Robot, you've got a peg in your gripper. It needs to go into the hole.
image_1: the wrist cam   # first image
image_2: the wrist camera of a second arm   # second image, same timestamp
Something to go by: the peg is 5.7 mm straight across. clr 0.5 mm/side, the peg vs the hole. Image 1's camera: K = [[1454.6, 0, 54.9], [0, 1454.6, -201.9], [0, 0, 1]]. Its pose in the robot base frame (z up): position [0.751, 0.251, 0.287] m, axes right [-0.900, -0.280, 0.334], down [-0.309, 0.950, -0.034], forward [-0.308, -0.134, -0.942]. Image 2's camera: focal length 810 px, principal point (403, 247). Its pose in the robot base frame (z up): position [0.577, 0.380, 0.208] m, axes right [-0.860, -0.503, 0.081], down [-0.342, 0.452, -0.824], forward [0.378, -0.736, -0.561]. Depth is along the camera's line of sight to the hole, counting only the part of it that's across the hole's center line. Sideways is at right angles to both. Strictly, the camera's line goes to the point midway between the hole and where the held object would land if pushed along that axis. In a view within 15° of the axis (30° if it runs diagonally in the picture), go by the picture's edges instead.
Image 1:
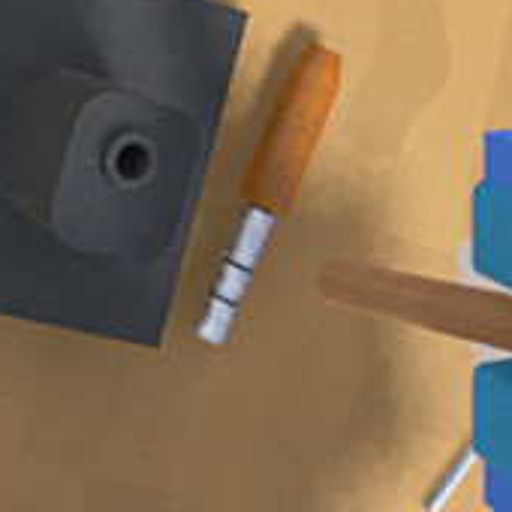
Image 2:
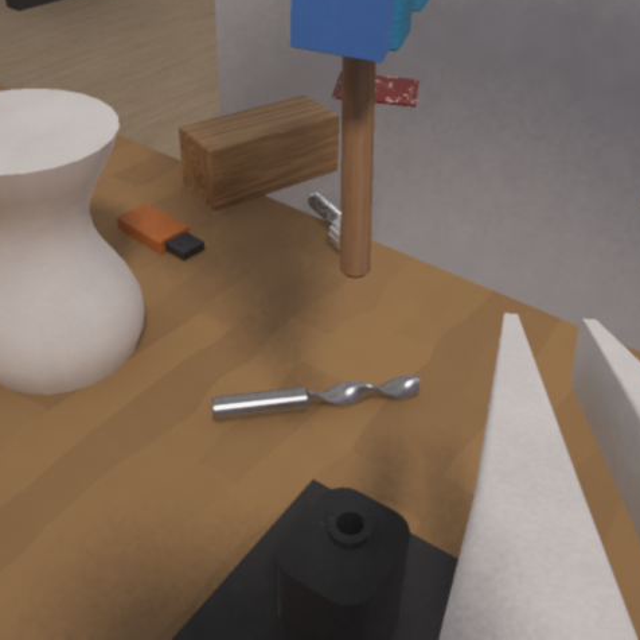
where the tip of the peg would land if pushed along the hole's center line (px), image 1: (121, 166)
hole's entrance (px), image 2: (350, 523)

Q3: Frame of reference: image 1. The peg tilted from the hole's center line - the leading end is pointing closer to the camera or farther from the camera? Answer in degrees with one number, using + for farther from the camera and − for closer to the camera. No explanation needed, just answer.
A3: 9
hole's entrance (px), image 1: (133, 161)

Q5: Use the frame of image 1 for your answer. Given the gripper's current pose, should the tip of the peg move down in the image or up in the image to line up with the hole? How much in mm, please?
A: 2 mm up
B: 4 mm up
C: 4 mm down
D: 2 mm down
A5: A

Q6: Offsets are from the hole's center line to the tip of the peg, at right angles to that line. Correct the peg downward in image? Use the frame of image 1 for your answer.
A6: No

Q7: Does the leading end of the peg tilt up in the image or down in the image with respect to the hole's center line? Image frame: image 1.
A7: down
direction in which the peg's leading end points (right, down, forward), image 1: [-0.25, 0.21, 0.94]
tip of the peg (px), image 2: (355, 273)
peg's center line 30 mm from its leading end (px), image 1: (451, 308)
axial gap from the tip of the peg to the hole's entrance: 74 mm
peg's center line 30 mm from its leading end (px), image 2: (358, 116)
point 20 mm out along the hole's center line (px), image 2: (354, 466)
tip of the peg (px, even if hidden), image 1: (334, 281)
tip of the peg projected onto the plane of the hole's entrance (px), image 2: (340, 523)

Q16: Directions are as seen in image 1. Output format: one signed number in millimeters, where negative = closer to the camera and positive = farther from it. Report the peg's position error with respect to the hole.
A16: -2

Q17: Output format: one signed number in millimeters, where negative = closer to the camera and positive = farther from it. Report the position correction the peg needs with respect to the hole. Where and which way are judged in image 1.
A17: 2
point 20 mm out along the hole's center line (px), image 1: (179, 185)
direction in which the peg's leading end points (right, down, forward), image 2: [-0.04, 0.92, 0.40]

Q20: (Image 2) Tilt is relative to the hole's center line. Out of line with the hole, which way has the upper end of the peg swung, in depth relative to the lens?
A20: Away from the lens
